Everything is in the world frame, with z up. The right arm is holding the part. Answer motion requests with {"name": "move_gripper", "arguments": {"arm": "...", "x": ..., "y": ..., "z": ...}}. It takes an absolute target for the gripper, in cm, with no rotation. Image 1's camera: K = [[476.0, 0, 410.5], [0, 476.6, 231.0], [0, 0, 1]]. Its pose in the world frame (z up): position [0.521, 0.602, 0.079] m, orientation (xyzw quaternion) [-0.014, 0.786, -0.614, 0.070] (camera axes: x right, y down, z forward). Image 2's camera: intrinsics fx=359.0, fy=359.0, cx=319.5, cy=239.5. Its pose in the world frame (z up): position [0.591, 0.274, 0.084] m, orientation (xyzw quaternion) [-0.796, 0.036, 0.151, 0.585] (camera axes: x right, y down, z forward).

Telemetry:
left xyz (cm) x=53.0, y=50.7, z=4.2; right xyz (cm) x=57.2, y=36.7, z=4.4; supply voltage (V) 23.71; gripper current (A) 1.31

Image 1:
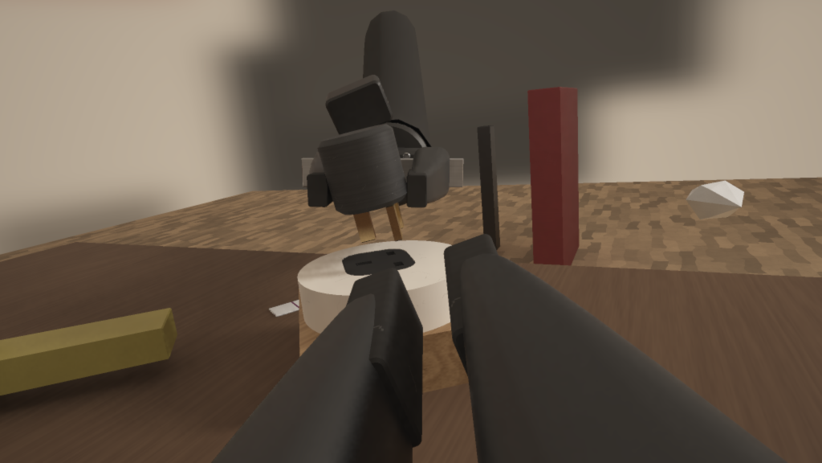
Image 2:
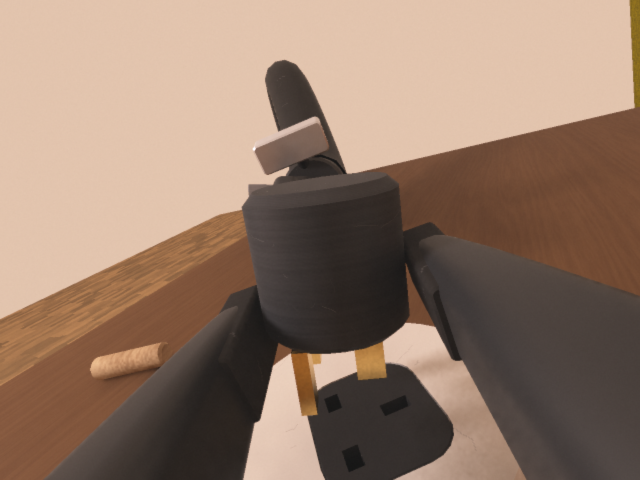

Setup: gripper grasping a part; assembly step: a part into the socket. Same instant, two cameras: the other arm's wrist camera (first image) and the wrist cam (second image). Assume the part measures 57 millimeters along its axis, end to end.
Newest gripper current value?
1.31 A
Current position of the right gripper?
x=57.2, y=36.7, z=4.4
